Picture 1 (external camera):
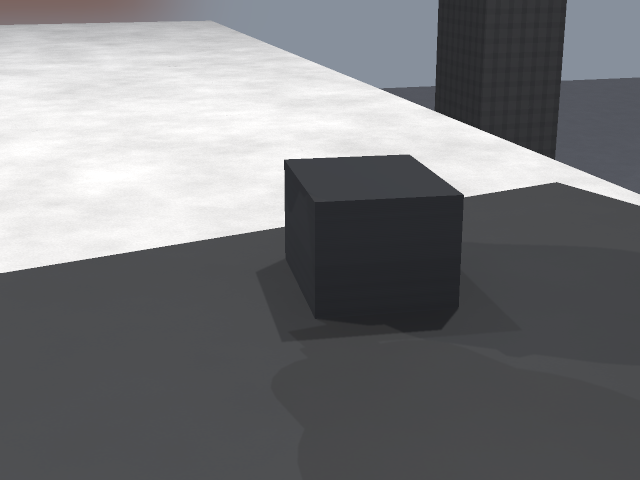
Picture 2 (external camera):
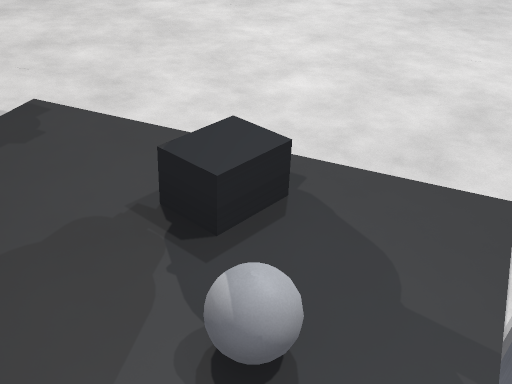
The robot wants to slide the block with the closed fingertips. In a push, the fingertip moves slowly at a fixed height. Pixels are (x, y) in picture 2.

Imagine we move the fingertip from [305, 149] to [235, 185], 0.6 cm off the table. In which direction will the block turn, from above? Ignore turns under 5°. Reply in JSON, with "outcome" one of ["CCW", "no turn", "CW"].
{"outcome": "no turn"}

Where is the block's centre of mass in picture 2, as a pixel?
[225, 171]
